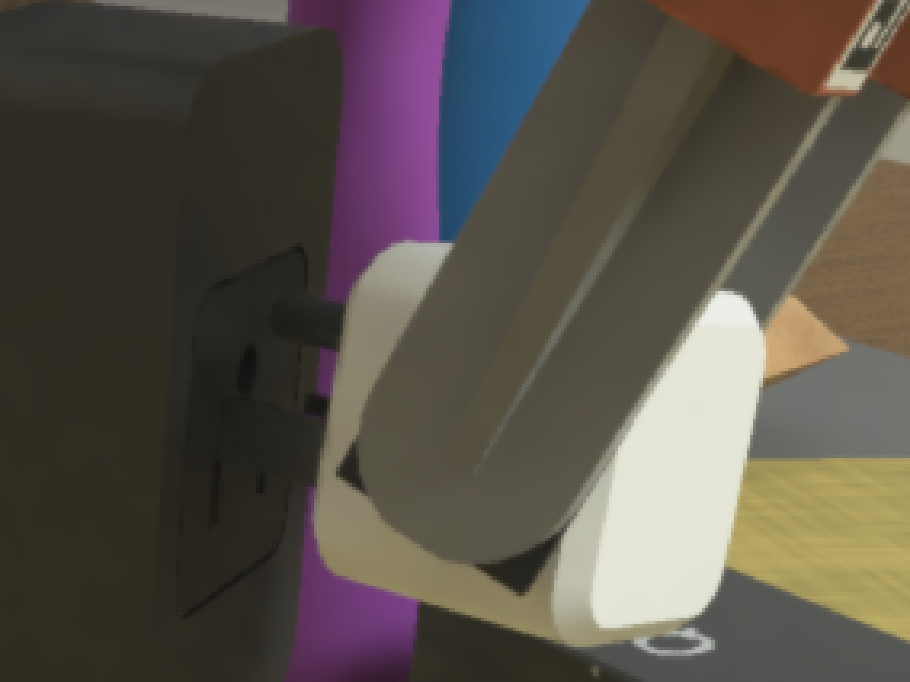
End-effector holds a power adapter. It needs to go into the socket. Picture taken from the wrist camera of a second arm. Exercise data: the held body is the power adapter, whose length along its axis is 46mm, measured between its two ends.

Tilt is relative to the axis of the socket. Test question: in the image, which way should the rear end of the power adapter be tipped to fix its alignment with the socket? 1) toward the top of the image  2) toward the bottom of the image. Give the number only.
1

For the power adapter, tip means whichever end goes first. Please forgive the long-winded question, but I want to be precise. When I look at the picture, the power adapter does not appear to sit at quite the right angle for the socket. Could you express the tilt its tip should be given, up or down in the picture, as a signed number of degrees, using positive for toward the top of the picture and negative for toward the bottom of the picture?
-4°

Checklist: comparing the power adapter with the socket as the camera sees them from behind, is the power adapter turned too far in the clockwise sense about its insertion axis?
Yes

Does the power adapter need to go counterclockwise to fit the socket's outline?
Yes

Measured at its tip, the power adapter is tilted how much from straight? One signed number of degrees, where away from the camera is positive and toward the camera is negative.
+18°

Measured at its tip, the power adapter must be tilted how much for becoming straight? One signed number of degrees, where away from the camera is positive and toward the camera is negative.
-18°
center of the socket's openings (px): (243, 428)
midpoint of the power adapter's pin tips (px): (272, 373)
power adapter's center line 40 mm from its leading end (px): (624, 461)
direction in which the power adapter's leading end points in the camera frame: [-0.71, -0.27, 0.65]
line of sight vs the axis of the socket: 70°
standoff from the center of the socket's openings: 0.25 cm
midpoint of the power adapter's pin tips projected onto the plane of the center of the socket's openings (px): (248, 369)
